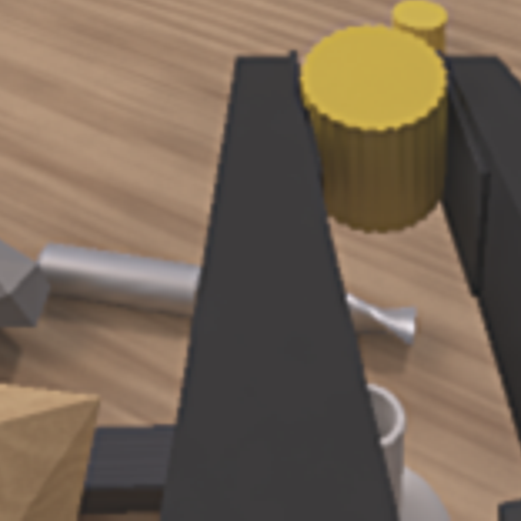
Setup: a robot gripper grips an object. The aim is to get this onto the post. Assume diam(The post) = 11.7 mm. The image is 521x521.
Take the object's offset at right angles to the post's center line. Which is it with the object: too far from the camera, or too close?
Too close to the camera, 2.9 mm.
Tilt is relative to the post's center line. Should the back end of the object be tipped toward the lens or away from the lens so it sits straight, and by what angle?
Away from the lens, 10.8°
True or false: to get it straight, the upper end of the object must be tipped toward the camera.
False
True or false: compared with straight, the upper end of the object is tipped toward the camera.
True
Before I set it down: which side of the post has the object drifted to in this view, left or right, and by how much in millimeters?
Right, 0.8 millimeters
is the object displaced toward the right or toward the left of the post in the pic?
toward the right
